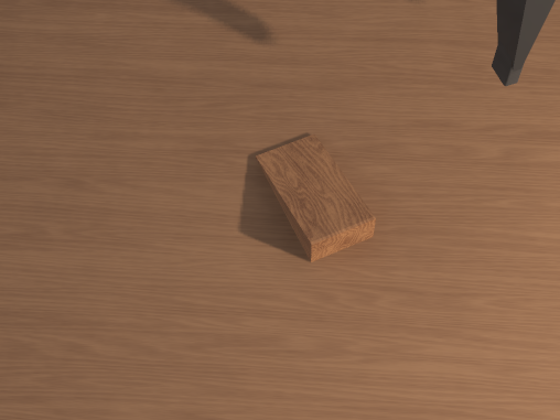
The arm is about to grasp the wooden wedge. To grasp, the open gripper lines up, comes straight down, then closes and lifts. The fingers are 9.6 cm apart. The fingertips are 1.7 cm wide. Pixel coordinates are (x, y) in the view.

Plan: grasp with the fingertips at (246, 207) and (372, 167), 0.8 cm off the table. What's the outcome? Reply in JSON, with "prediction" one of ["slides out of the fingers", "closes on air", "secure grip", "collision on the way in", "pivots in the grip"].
{"prediction": "secure grip"}
